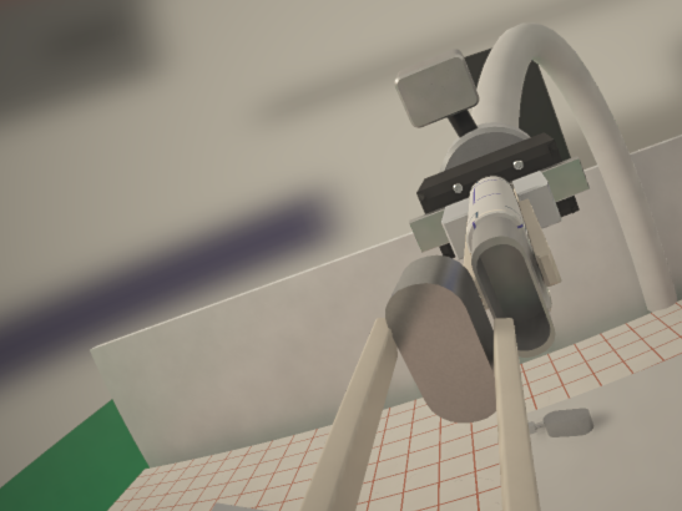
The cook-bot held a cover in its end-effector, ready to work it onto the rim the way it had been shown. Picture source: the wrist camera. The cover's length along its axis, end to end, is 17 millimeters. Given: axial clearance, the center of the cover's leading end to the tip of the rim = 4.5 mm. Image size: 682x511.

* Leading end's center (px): (453, 325)
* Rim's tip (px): (514, 299)
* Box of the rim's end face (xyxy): [472, 237, 554, 357]
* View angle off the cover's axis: 33°
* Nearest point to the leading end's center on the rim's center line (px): (515, 306)
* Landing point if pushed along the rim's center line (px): (453, 319)

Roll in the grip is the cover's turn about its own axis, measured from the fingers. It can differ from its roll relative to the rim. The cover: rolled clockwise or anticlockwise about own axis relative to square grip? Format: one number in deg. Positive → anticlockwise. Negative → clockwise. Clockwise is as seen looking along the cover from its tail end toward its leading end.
+19

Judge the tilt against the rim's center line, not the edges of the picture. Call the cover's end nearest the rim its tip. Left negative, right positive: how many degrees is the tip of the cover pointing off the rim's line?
5°

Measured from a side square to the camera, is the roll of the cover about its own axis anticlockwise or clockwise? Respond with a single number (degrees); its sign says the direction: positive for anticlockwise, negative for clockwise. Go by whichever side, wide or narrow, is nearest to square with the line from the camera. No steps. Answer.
+32

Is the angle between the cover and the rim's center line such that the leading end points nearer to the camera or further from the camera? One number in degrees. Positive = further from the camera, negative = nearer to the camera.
-6

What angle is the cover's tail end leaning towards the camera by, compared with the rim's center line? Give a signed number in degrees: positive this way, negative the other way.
-6

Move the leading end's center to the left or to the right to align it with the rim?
Right

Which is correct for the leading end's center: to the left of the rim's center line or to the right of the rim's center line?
Left

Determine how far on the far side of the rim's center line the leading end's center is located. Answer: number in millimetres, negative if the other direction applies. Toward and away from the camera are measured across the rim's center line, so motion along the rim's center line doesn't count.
+5.8

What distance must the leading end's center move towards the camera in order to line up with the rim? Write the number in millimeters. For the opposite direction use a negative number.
+5.8

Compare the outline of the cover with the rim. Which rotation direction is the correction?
Counterclockwise
